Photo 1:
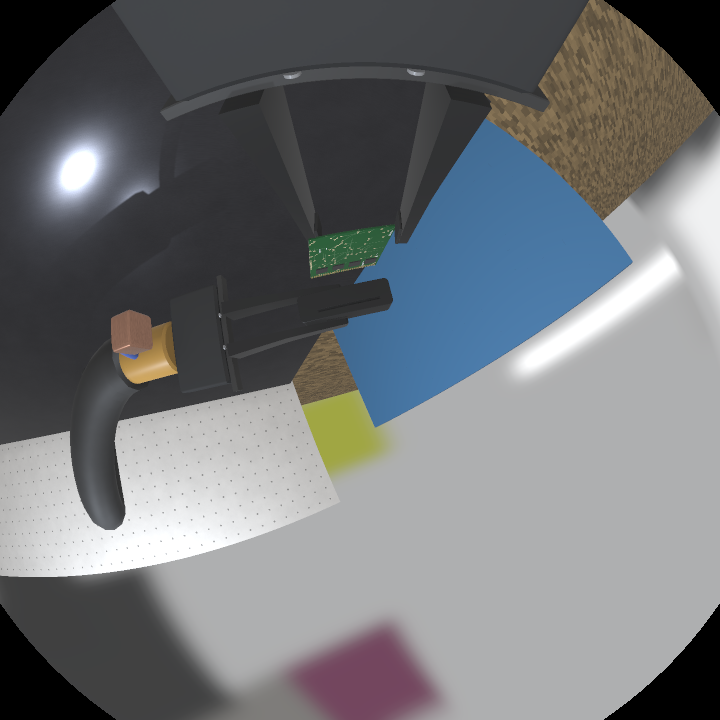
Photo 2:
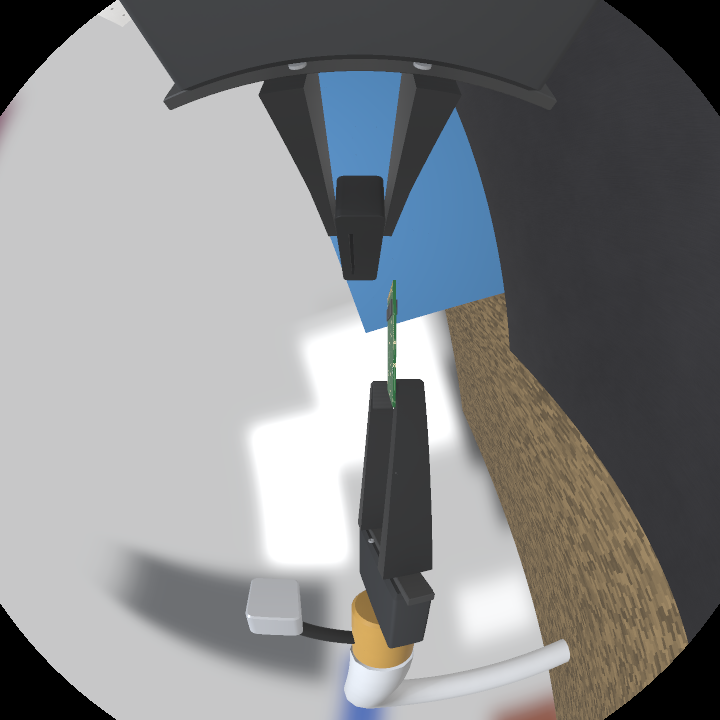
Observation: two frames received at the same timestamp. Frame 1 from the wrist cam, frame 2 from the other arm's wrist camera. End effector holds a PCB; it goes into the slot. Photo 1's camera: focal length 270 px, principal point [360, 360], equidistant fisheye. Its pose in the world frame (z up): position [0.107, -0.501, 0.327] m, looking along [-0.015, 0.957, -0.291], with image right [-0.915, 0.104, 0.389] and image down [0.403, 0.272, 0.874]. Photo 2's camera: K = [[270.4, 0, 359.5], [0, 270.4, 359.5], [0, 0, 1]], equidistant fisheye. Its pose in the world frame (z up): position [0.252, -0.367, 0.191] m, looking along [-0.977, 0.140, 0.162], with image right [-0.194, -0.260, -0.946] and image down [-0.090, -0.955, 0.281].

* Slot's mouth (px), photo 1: [349, 303]
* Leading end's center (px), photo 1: [343, 270]
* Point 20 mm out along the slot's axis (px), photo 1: [348, 298]
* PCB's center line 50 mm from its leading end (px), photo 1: [350, 244]
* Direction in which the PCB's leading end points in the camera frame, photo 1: [-0.15, 0.06, 0.99]
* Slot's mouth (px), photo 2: [352, 257]
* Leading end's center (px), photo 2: [391, 290]
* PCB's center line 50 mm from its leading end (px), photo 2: [391, 367]
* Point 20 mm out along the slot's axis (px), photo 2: [351, 284]
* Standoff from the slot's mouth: 23.1 mm
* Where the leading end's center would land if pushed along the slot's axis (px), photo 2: [389, 258]
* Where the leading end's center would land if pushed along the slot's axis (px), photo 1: [344, 278]
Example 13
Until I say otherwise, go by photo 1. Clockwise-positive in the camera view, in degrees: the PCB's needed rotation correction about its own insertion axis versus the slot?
3°
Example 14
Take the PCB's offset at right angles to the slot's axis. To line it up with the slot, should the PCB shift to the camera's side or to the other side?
the camera's side
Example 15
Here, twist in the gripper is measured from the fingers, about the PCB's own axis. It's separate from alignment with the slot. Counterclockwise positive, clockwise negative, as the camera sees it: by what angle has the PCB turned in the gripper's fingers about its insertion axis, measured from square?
14°
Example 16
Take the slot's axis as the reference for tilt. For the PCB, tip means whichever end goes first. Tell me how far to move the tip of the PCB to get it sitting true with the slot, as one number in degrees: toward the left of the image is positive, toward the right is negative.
-9°
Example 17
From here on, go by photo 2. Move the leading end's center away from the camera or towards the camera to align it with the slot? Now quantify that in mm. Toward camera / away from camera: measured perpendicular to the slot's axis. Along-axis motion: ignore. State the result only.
Towards, 2.7 mm
